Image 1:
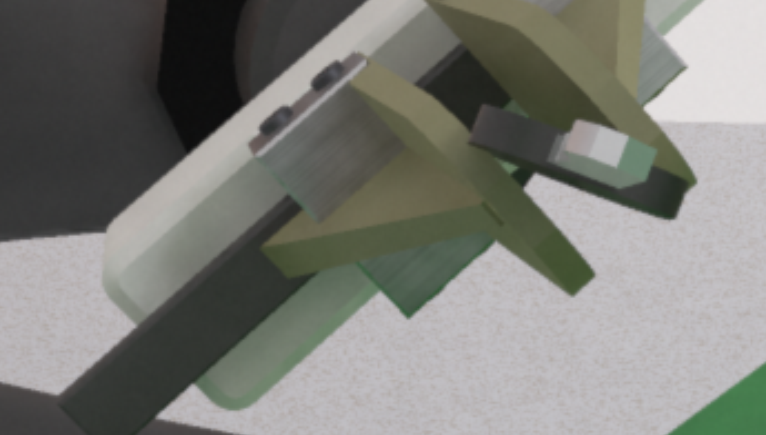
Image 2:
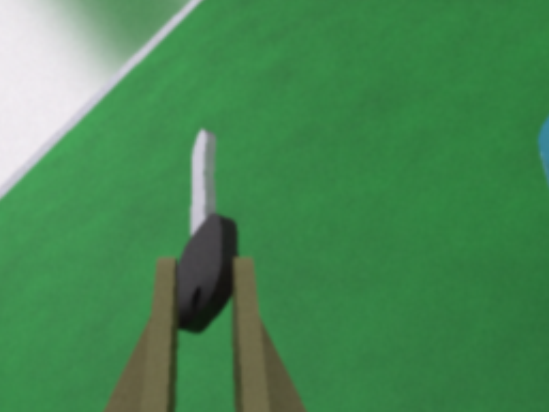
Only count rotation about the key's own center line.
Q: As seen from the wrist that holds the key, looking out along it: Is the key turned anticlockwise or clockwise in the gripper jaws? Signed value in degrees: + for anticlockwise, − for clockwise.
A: -26.7
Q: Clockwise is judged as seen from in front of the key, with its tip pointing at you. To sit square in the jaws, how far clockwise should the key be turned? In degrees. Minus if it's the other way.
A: 26.7
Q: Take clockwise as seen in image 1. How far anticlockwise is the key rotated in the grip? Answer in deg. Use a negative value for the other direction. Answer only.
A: 26.7
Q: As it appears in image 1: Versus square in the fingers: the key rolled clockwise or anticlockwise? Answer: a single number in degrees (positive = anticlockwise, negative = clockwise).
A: 26.7
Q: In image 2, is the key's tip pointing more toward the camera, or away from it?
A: away
